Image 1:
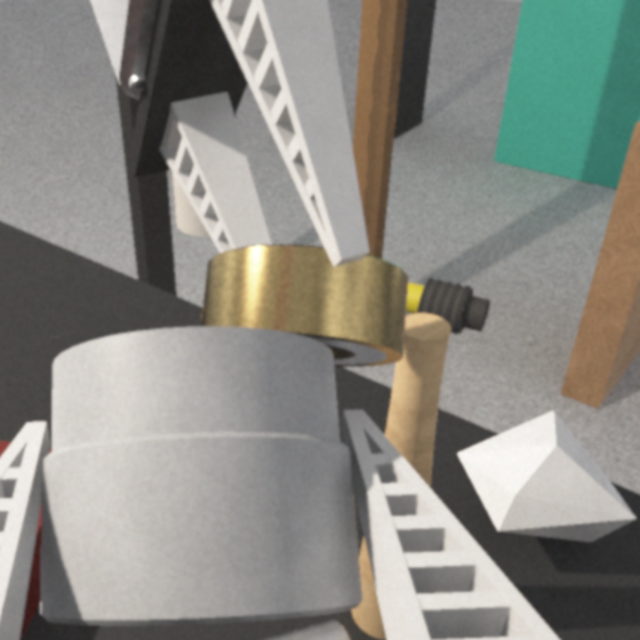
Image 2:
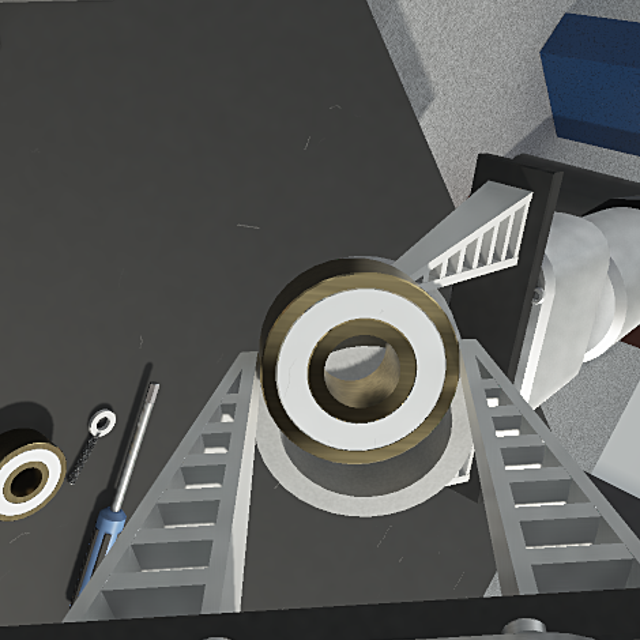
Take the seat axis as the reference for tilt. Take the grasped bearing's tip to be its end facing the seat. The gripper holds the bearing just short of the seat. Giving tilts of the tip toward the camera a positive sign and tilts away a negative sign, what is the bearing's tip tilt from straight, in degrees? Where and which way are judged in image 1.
-6°
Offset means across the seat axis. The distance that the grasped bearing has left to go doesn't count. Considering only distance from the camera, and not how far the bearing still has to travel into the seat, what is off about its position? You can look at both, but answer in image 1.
It is too far from the camera
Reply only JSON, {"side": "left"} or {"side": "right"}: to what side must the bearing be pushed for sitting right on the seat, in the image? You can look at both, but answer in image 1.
{"side": "left"}
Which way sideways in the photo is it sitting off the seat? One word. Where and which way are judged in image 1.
right
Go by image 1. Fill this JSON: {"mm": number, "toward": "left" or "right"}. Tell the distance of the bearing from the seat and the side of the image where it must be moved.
{"mm": 19, "toward": "left"}
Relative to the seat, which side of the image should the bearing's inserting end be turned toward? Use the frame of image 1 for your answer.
Right
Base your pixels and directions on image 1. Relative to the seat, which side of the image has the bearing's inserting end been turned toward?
Left
